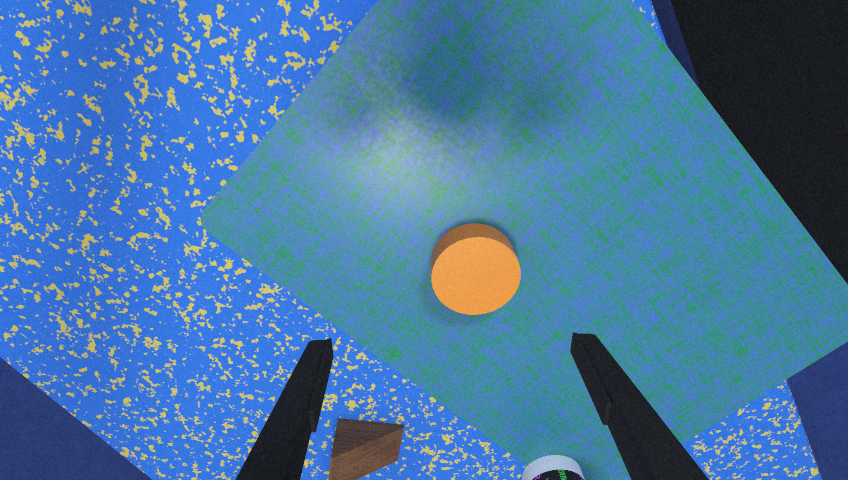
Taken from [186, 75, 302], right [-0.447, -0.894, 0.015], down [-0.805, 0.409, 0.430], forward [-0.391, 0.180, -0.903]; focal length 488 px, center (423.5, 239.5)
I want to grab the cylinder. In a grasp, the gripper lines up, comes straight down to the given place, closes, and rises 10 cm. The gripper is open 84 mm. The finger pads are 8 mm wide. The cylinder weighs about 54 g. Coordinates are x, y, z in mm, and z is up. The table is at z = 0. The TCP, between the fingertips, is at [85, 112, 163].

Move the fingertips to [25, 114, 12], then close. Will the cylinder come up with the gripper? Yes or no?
Yes
